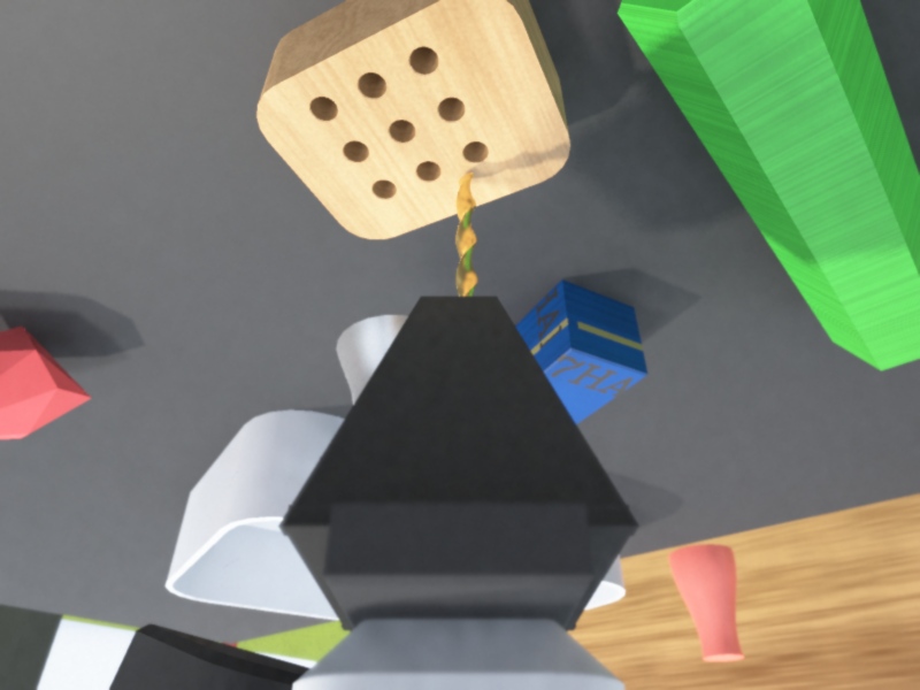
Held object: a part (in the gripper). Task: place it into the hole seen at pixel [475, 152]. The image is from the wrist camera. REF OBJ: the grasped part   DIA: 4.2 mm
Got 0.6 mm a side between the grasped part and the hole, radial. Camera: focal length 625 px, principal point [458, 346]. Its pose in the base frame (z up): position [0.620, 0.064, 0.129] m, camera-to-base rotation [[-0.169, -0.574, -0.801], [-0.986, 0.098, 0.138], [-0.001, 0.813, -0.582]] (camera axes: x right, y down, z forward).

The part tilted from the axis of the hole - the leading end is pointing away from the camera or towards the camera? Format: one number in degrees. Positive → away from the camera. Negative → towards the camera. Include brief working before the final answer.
Leading end at [466, 178]
30 mm back along its center line: [467, 282]
If it were straight, that would be at [466, 284]
The difference has a component of 2.3 px towards the camera
At about 3.57 px/mm, that's 2.3 / 3.57 = 0.6 mm
Its rear end leans asin(0.6 / 30) = 1° that way, so its leading end points away from the camera
So: +1
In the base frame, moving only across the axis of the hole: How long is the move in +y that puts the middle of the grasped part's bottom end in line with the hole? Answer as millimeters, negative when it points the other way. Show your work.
Move right ≈ 2.2 mm, along [-0.14, -0.99, 0.00]
Move away from the camera ≈ -5.3 mm, along [-0.99, 0.14, 0.00]
y: 2.2 × -0.99 + -5.3 × 0.14 = -2.9 mm
So: -2.9
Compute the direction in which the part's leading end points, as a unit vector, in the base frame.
[-0.02, 0.00, -1.00]
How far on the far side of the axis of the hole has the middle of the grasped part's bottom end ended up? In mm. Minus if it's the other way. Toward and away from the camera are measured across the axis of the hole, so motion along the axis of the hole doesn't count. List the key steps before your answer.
Leading end at [466, 178], hole at [475, 152]
Gap along the axis ≈ 1.8 mm
Pushed straight in, it lands at [465, 173]
Its miss has a component of 20.3 px away from the camera
Scale that way ≈ 3.86 px/mm
Offset = 20.3 / 3.86 = 5.3 mm
So: +5.3
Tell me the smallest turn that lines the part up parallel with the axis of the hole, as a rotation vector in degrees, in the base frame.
[0, -1, 0]
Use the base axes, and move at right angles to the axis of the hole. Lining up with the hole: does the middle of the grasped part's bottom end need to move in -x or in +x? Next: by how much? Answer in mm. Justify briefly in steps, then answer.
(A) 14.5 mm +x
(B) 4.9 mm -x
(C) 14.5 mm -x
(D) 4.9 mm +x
Move right ≈ 2.2 mm, along [-0.14, -0.99, 0.00]
Move away from the camera ≈ -5.3 mm, along [-0.99, 0.14, 0.00]
x: 2.2 × -0.14 + -5.3 × -0.99 = 4.9 mm
So: D
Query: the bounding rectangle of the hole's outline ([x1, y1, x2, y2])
[463, 142, 488, 163]
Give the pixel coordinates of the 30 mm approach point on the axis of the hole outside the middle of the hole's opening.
[478, 257]
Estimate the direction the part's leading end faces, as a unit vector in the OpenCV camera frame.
[0.00, -0.80, 0.60]
